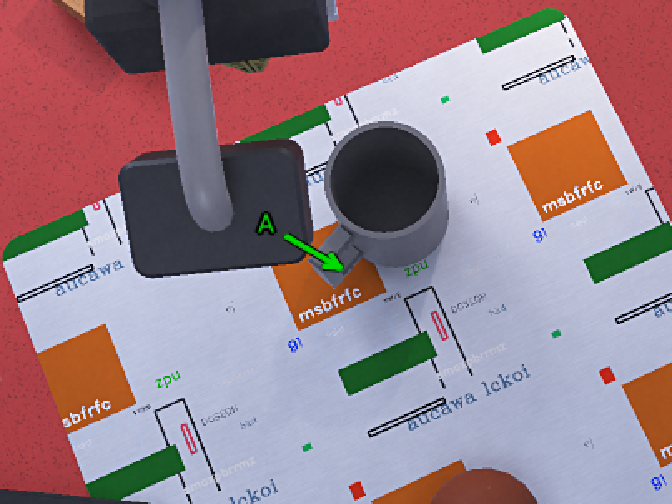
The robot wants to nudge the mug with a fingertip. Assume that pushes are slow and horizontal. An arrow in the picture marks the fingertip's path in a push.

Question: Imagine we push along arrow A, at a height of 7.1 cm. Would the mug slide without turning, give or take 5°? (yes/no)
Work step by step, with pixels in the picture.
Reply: The push goes from (286, 236) to (339, 267).
In the picture, it goes mostly right.
The center of mass is at (384, 208). Projected to the push's height, it's at (379, 194).
The push's line passes below the center of mass.
Pushing right, below the center of mass, turns it counterclockwise.
Answer: no
